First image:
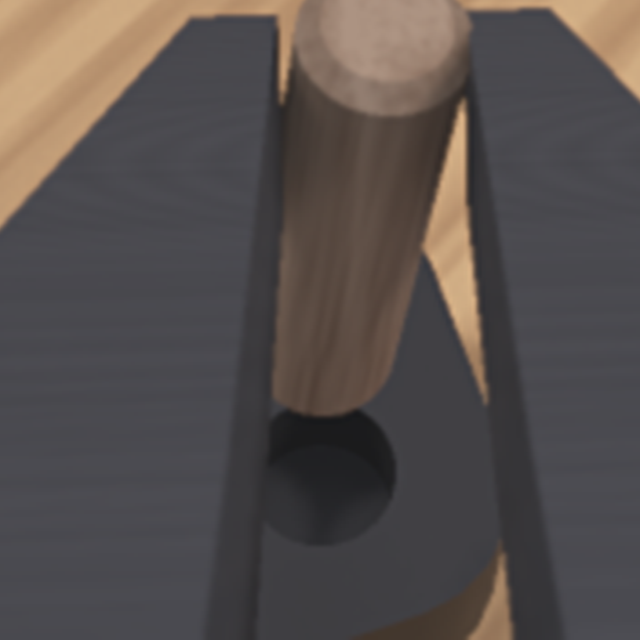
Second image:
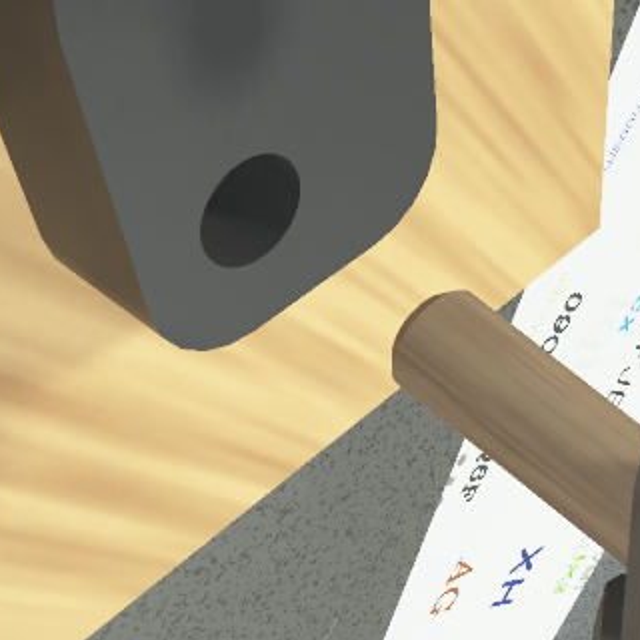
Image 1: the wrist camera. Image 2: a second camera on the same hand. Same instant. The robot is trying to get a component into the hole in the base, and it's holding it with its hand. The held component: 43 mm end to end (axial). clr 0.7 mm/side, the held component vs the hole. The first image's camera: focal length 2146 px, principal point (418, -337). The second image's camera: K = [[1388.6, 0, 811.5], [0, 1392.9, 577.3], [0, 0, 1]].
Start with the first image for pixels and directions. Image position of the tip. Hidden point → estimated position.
(318, 353)
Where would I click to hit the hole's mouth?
(321, 471)
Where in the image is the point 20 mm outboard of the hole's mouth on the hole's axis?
(325, 361)
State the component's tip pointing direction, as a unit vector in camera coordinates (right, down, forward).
[-0.13, 0.69, 0.71]
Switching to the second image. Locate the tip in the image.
(423, 329)
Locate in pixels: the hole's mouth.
(251, 211)
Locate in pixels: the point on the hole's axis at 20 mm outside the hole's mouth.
(407, 320)
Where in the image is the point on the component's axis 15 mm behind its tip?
(544, 425)
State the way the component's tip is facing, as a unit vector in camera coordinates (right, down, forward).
[-0.78, -0.61, 0.13]
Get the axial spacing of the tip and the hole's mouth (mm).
22.3
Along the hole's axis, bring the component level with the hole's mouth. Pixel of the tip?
(248, 207)
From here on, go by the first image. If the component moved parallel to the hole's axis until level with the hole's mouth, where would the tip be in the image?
(314, 476)
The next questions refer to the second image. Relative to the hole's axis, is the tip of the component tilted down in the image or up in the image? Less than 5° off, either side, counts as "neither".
neither
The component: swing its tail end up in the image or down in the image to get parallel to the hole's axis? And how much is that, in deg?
3.3° up
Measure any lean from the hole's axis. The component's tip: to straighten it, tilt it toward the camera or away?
Away, by 3.3°.
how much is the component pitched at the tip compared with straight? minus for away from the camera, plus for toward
+3.3°
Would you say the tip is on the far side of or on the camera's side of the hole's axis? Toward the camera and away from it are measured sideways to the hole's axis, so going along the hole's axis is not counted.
Camera's side
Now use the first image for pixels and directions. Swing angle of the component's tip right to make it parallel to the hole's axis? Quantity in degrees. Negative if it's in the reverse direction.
4.6
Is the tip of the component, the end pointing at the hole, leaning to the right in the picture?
No
